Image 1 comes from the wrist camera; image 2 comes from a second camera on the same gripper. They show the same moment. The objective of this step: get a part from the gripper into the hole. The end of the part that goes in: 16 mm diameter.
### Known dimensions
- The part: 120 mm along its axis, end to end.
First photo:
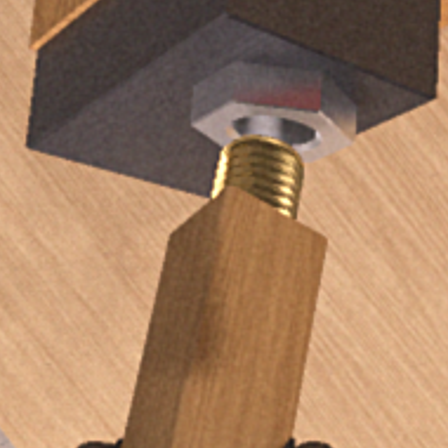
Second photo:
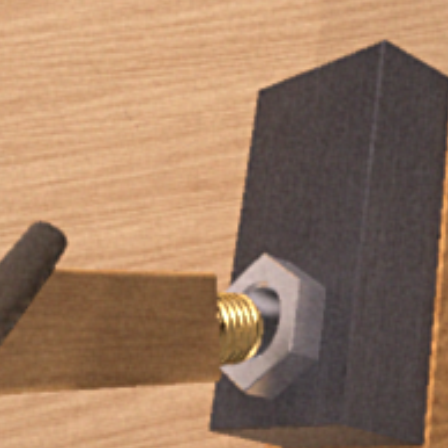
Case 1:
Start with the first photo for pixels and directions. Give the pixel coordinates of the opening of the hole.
[274, 135]
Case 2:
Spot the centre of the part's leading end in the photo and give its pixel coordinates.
[264, 160]
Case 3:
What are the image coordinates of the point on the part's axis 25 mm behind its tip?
[243, 262]
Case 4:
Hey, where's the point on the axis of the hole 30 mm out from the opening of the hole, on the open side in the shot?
[263, 278]
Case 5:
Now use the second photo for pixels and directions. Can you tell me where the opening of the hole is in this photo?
[253, 321]
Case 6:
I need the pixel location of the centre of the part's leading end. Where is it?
[235, 328]
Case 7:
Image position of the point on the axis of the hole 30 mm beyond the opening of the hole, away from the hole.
[142, 286]
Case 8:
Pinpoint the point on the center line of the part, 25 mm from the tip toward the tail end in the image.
[158, 330]
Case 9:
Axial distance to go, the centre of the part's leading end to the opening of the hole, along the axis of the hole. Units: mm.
7.8 mm
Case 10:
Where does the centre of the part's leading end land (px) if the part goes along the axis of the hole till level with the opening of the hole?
[262, 336]
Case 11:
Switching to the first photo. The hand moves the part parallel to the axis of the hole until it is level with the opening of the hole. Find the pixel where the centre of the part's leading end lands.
[267, 123]
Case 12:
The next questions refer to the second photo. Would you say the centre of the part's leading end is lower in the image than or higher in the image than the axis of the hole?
lower
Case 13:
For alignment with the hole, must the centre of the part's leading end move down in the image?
no
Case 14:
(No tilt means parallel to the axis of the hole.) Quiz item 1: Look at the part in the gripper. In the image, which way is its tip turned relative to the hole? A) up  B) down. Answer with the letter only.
A
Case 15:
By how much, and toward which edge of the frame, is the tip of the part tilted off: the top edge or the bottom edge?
10° toward the top edge
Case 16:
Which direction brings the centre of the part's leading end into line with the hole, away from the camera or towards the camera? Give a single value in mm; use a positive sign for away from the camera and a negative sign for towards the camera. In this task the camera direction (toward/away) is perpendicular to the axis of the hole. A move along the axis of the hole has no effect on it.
4.9
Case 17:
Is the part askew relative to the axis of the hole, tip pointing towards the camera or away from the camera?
away
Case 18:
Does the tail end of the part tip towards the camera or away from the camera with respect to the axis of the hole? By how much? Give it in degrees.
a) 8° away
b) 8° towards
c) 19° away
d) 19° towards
d
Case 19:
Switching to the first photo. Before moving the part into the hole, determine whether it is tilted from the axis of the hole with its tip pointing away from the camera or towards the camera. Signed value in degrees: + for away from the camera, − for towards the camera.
21
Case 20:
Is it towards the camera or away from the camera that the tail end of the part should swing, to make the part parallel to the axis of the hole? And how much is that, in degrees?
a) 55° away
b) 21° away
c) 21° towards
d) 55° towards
b
